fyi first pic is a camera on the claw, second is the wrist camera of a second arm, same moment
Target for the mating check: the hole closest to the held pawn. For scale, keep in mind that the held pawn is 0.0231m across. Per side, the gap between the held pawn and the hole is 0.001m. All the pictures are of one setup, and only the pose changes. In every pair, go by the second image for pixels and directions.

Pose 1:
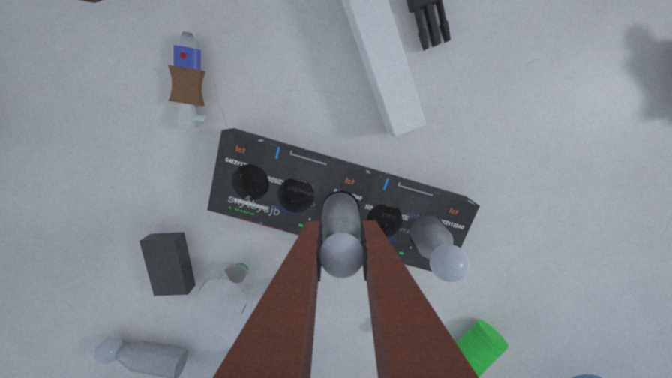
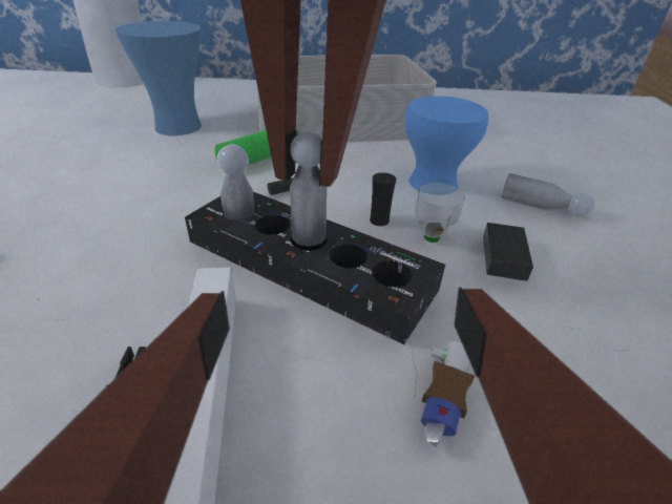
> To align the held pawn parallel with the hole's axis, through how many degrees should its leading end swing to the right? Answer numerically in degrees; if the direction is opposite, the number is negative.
0
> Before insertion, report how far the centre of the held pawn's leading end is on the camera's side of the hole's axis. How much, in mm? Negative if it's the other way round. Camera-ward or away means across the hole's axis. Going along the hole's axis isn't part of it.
1
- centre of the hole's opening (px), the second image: (308, 239)
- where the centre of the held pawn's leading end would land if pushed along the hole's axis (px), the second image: (309, 239)

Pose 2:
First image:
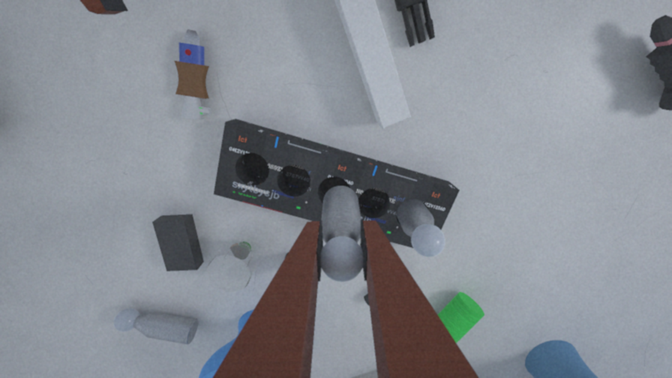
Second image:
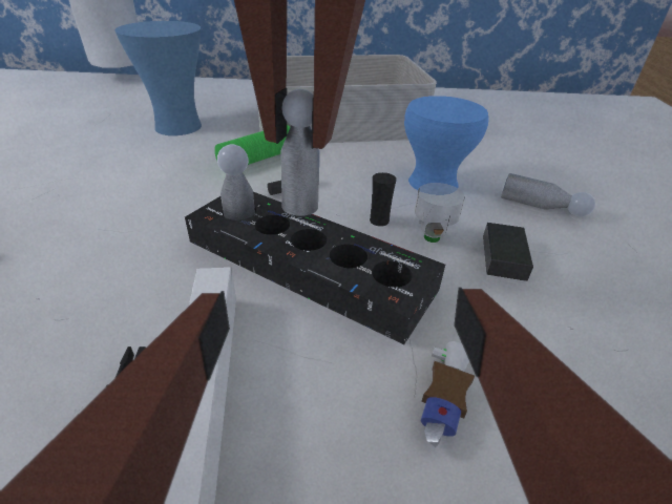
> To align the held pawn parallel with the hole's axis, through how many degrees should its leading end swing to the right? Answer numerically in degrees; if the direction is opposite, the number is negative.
1
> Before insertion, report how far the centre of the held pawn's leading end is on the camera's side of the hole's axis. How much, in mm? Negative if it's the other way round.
1
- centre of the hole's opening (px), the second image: (308, 239)
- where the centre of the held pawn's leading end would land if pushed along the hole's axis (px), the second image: (300, 240)
